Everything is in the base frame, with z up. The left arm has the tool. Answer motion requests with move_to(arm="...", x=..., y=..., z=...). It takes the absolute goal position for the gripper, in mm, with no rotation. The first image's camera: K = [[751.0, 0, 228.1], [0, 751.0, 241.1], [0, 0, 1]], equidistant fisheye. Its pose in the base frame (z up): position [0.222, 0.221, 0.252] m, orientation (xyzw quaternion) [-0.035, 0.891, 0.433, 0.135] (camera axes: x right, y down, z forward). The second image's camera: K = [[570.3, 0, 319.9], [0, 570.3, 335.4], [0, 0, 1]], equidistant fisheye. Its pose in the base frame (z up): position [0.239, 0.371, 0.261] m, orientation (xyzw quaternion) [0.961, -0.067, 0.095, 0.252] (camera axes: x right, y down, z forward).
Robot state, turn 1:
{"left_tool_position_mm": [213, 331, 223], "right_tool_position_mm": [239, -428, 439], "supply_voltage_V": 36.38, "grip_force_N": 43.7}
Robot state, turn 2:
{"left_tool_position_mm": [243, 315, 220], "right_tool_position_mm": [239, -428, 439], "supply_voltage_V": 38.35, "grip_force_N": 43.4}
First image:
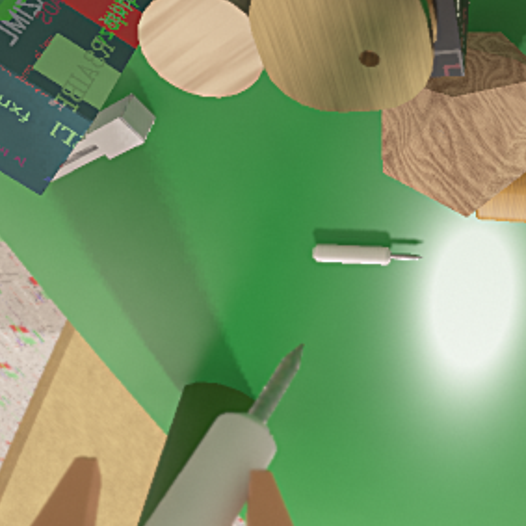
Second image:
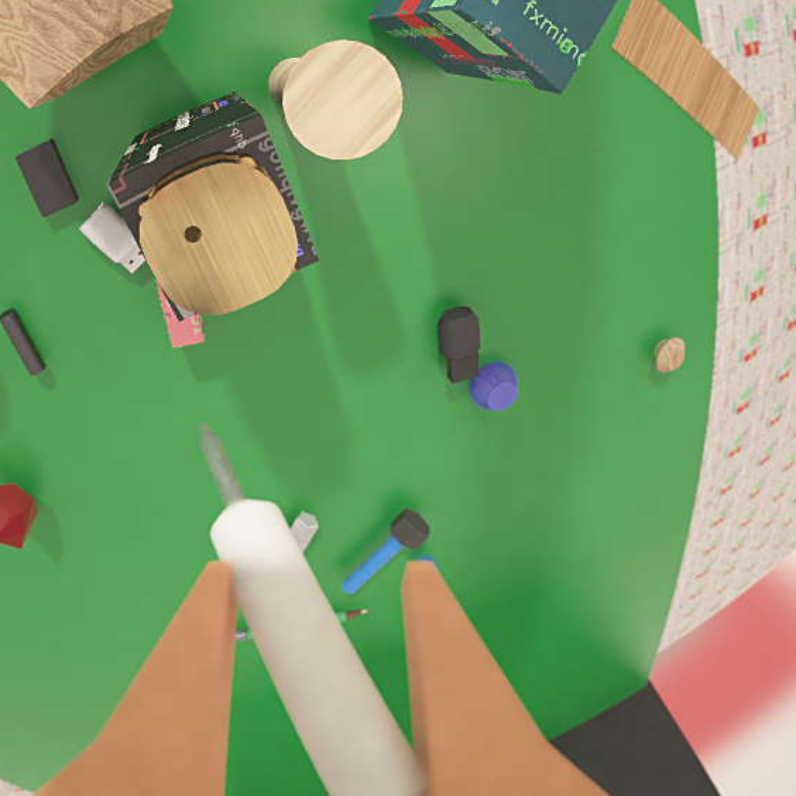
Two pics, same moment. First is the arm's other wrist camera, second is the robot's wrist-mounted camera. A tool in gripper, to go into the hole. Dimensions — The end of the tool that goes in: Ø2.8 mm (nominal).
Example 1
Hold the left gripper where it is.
move_to(arm="left", x=243, y=315, z=220)
